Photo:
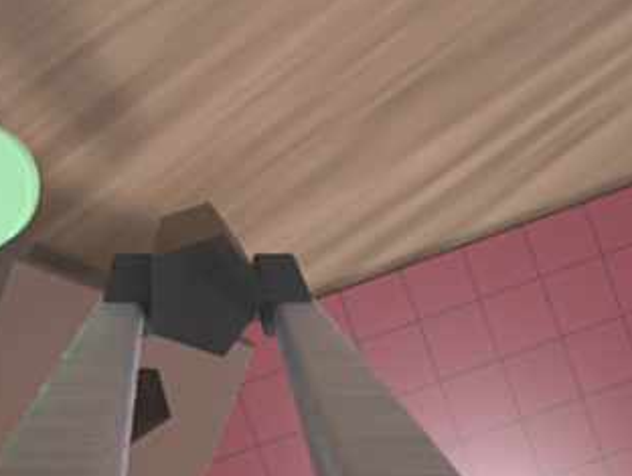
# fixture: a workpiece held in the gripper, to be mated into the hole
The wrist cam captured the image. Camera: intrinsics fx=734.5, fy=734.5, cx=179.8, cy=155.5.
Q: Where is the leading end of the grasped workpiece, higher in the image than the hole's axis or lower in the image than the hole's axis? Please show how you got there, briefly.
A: Tip at (196, 243), hole at (130, 402)
Gap along the axis ≈ 1.5 mm
Pushed straight in, it lands at (195, 242)
Its miss has a component of 160.3 px toward the top of the picture
Scale that way ≈ 4.18 px/mm
Offset = 160.3 / 4.18 = 38.3 mm
So: Higher

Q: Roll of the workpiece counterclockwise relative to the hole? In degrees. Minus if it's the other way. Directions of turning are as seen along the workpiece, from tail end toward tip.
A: 20

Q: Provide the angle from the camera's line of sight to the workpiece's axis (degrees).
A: 8

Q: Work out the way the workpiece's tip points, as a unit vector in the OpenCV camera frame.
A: [0.00, -0.03, 1.00]

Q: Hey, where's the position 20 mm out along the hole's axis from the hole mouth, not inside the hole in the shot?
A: (124, 437)

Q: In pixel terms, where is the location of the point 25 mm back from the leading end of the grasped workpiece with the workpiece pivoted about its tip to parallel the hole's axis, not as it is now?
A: (198, 261)

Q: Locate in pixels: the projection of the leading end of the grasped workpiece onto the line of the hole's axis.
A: (130, 404)
